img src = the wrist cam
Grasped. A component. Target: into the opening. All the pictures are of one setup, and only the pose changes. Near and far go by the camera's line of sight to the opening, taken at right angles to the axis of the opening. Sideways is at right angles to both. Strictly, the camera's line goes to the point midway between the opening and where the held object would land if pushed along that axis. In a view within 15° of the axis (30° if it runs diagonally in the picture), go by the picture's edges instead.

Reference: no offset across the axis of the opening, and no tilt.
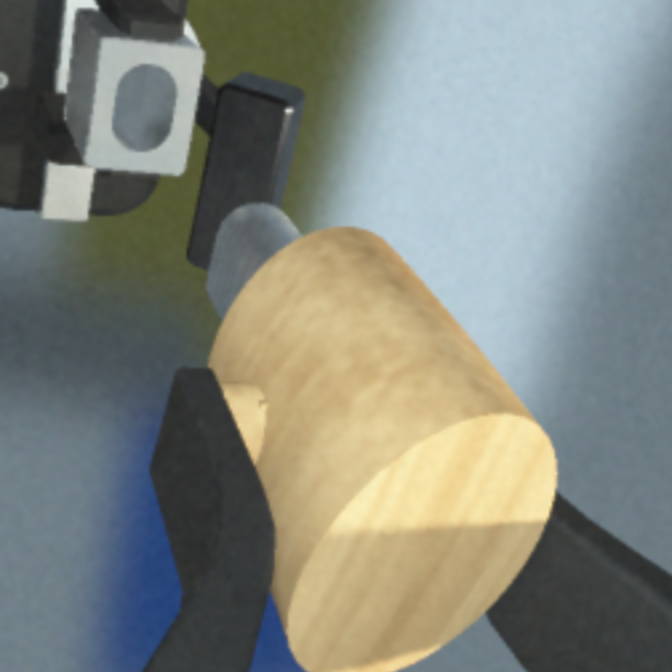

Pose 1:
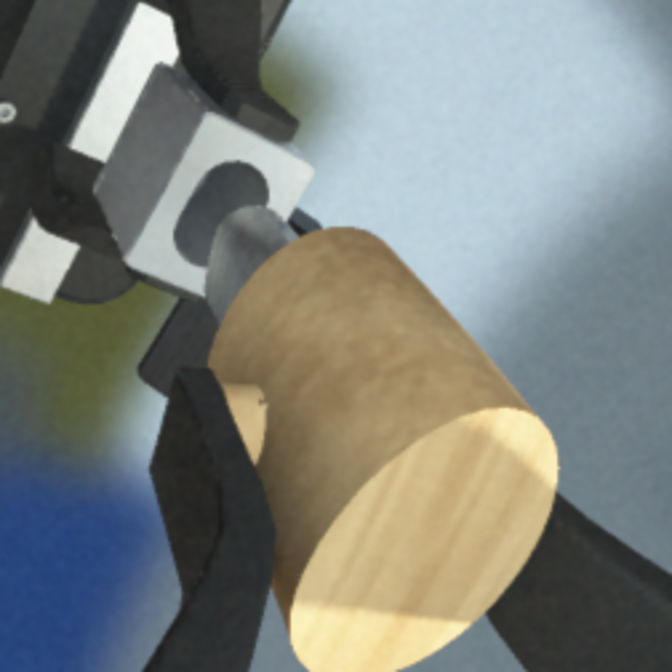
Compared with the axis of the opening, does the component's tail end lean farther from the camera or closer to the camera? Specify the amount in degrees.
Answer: 0°
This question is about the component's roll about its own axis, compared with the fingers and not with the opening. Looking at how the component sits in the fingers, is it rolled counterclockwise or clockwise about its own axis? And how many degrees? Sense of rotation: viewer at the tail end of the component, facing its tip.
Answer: 0°
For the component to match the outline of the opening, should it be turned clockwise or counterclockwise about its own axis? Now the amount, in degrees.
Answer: Clockwise, 19°
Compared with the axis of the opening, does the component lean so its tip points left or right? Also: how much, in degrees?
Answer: Left, 1°
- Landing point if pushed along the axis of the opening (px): (210, 209)

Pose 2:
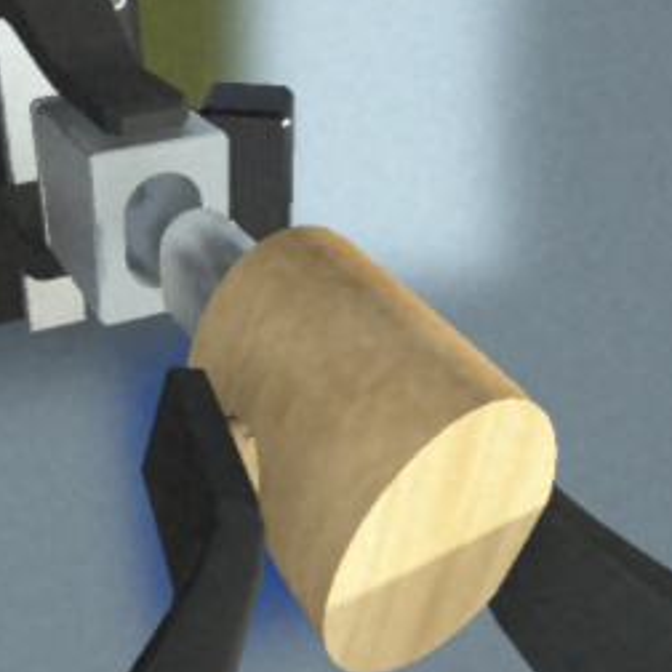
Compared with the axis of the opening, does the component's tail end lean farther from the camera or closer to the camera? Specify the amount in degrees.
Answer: 0°
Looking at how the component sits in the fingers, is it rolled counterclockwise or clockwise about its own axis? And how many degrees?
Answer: Counterclockwise, 12°
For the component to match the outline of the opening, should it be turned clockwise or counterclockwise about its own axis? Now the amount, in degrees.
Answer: 0°
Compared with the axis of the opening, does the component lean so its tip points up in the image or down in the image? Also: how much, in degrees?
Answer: 0°
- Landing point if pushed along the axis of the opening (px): (163, 230)

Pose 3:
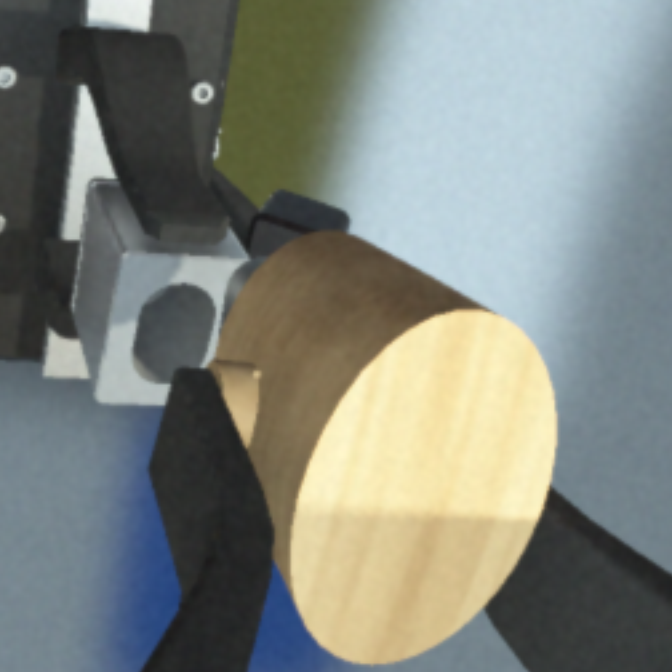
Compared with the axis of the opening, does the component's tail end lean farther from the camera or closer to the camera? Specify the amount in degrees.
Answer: Closer, 15°
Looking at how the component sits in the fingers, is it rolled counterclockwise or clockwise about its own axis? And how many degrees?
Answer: Clockwise, 1°
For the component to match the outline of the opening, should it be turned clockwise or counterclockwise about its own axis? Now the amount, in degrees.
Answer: Counterclockwise, 1°
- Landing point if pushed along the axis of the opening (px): (234, 277)
